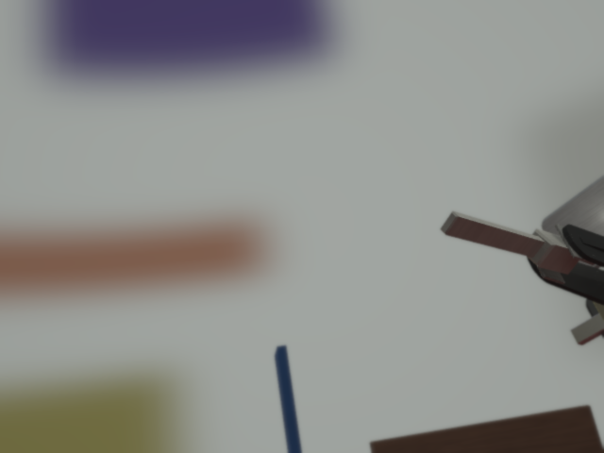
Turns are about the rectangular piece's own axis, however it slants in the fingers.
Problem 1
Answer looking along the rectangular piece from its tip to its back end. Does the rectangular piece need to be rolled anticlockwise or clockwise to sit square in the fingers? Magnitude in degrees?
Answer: 18 deg clockwise

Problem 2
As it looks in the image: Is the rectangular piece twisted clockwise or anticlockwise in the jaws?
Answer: Anticlockwise
